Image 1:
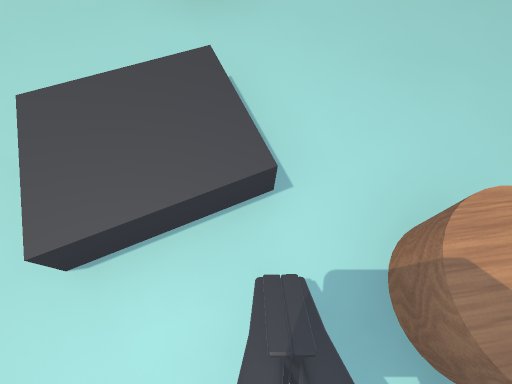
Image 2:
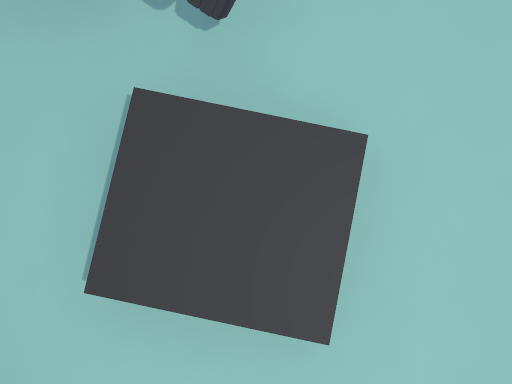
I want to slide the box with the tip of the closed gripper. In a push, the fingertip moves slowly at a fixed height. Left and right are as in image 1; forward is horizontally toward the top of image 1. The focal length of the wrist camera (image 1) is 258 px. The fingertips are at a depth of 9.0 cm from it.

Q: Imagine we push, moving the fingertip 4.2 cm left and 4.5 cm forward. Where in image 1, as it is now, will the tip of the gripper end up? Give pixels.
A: [176, 176]

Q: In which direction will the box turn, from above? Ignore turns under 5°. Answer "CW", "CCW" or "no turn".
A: no turn
